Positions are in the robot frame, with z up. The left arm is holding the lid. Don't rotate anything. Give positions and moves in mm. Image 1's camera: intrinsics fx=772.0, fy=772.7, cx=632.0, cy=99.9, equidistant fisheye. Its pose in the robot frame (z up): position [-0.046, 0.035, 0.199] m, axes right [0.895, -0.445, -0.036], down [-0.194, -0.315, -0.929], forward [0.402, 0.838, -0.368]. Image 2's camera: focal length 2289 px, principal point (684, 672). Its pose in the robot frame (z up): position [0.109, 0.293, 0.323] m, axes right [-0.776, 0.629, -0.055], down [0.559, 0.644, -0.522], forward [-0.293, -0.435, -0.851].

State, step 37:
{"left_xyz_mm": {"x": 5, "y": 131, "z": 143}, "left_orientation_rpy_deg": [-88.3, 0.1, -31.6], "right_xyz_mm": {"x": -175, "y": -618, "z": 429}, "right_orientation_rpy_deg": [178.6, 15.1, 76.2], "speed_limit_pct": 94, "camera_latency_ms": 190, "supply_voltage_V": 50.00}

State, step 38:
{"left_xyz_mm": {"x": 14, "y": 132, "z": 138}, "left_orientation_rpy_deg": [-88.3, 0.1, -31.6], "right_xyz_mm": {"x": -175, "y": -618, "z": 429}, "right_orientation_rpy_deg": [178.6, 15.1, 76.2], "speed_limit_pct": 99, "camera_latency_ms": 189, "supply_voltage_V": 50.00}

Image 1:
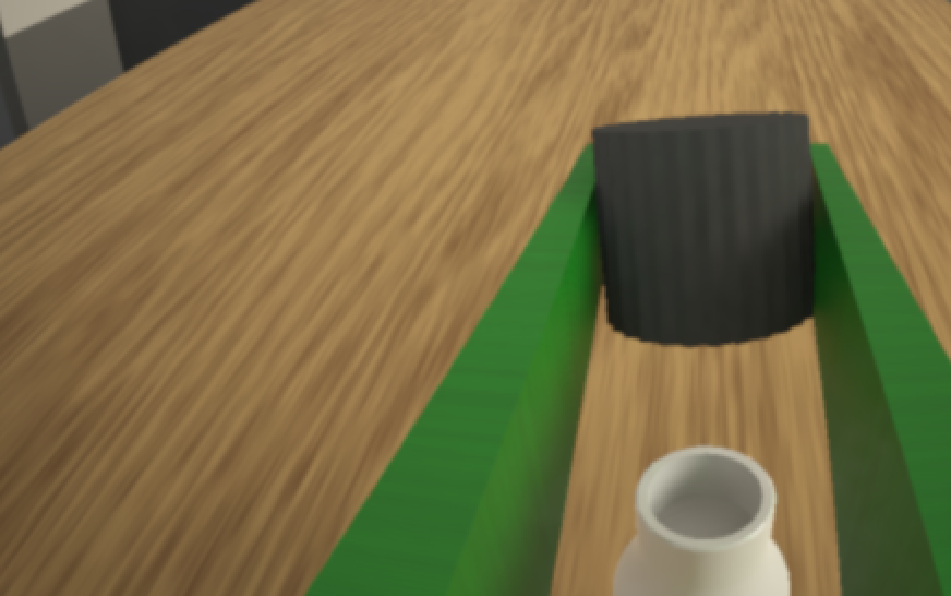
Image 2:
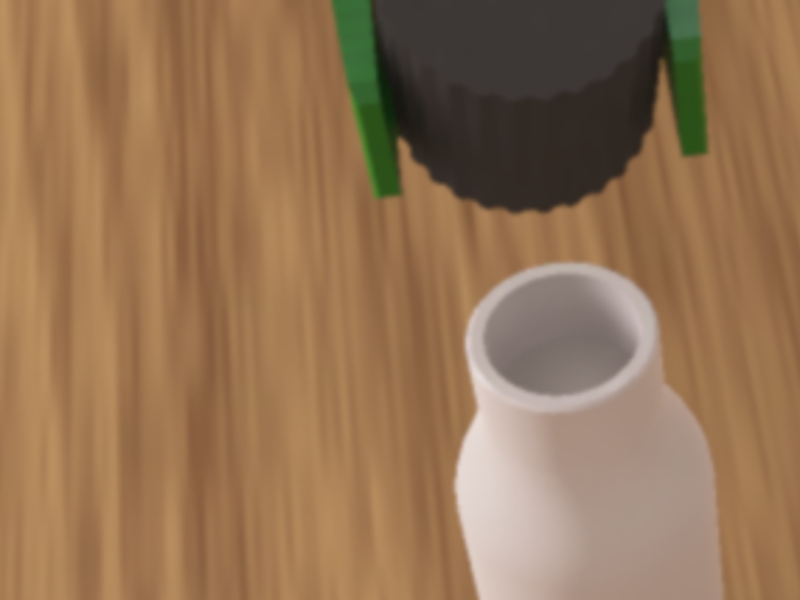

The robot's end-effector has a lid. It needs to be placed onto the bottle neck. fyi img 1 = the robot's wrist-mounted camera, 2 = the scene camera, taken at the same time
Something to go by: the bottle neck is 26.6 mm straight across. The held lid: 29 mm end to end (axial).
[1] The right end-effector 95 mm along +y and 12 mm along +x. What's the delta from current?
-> {"x": 12, "y": 95, "z": 0}

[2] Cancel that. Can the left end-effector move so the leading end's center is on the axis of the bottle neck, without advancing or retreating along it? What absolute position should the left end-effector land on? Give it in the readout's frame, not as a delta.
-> {"x": 14, "y": 132, "z": 138}

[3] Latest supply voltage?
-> 50.00 V
